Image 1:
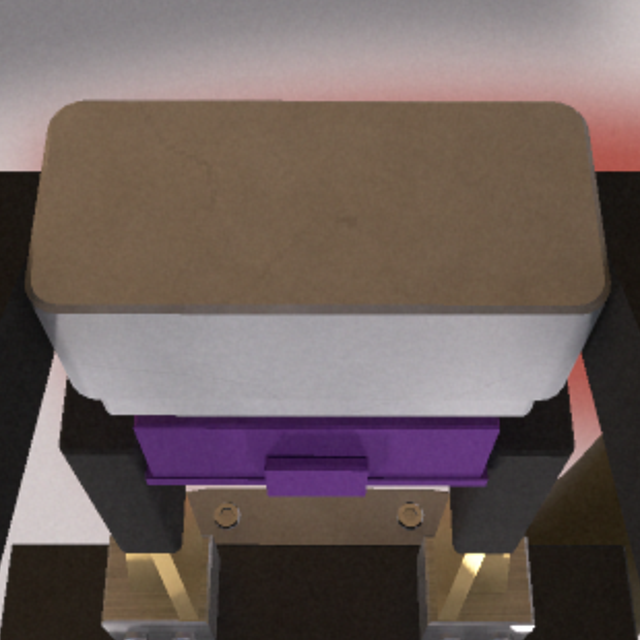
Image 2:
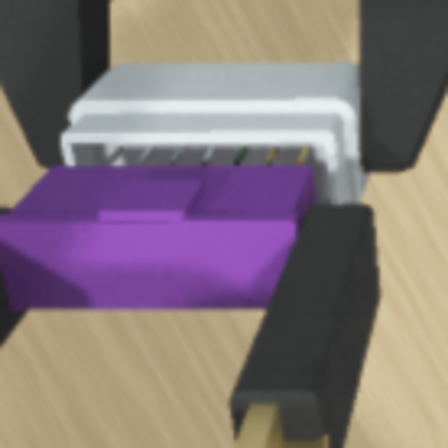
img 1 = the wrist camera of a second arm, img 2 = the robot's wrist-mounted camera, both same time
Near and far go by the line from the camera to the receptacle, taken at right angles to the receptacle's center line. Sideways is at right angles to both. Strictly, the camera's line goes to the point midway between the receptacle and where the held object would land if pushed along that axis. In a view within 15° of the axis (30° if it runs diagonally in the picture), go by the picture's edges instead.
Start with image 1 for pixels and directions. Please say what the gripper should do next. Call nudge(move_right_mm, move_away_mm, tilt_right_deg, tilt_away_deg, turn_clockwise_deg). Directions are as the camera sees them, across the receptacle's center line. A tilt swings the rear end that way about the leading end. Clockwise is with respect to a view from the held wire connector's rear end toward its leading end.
nudge(0.1, 0.0, 0, 0, 0)
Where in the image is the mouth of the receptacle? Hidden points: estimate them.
(318, 340)
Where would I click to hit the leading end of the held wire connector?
(316, 370)
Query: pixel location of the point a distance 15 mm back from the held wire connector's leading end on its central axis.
(316, 425)
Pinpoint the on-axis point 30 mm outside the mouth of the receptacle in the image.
(318, 451)
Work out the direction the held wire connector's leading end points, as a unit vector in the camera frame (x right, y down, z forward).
[0.00, -0.51, -0.86]
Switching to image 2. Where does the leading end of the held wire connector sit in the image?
(189, 204)
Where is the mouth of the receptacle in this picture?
(203, 182)
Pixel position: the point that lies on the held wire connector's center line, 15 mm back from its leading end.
(154, 260)
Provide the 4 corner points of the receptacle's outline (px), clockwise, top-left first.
(69, 143), (324, 141), (332, 220), (86, 222)
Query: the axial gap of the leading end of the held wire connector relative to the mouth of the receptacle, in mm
6.7 mm
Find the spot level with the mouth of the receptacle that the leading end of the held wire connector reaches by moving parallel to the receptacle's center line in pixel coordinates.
(202, 182)
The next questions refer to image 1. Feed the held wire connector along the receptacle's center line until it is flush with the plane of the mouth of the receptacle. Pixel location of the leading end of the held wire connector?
(316, 340)
